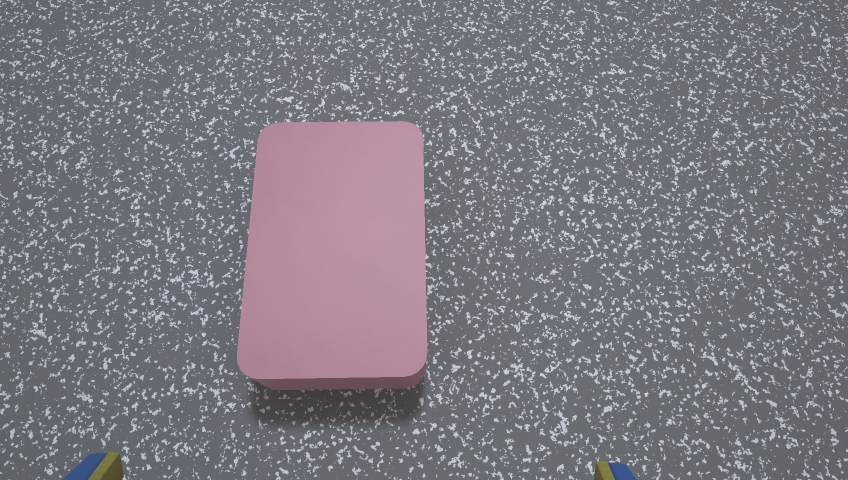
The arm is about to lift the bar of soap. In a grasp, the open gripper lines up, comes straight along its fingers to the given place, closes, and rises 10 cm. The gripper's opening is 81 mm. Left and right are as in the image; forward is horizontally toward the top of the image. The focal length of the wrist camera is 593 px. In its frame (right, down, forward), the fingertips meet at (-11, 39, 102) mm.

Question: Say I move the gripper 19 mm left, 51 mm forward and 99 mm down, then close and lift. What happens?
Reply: It's held firmly, and lifts cleanly.
